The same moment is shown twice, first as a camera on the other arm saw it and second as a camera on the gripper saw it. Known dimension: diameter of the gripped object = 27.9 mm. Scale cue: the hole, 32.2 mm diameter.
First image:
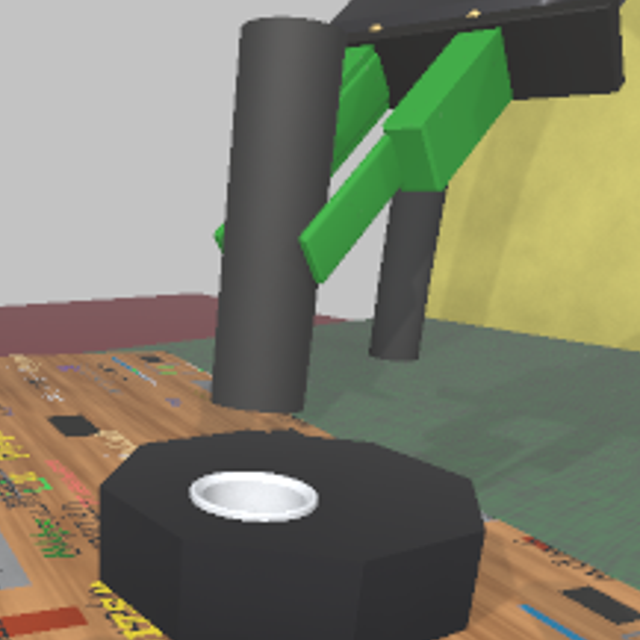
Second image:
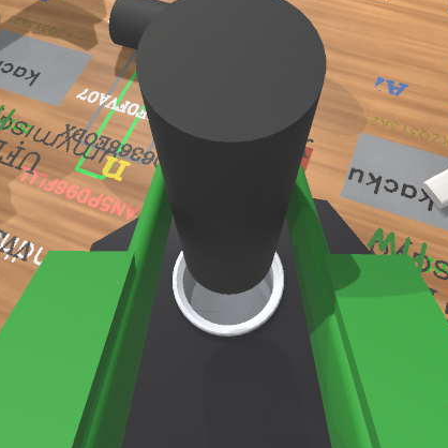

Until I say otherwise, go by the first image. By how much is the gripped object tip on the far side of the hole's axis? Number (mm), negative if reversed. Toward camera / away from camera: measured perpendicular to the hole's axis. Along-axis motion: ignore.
0.9
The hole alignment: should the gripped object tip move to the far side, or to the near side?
Near side
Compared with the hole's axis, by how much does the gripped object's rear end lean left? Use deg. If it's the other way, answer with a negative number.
-1
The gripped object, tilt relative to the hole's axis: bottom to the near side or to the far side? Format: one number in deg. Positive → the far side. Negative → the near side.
-6
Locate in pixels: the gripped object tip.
(256, 405)
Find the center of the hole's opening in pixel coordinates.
(254, 491)
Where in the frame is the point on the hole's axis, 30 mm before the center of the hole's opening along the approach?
(261, 394)
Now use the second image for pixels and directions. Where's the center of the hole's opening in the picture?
(228, 277)
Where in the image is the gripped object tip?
(228, 248)
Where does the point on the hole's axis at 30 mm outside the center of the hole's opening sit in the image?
(223, 244)
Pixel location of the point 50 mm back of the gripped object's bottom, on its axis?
(229, 184)
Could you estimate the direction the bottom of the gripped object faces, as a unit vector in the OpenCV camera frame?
[0.00, 0.45, 0.89]
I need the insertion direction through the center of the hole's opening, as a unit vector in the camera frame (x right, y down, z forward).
[0.04, 0.53, 0.85]
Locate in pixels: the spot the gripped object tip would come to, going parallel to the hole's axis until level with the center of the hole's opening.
(232, 277)
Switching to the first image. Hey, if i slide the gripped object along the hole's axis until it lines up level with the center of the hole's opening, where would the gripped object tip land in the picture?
(250, 489)
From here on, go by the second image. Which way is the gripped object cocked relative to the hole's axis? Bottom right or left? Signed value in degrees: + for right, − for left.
-2
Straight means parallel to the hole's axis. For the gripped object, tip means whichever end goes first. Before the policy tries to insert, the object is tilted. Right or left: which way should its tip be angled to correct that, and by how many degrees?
Right, 2 degrees
